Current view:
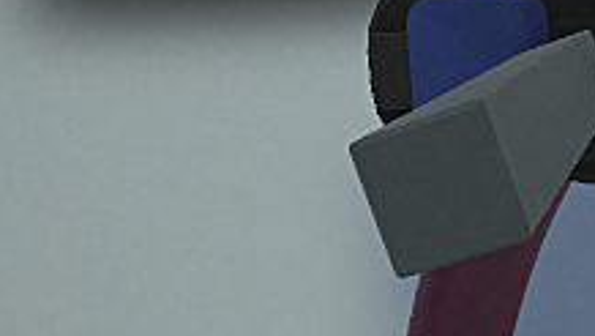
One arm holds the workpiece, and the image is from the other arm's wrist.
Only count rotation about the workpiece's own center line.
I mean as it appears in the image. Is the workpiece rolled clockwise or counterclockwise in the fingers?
counterclockwise
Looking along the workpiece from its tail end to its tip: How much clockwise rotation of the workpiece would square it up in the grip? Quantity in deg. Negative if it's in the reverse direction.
-15.9
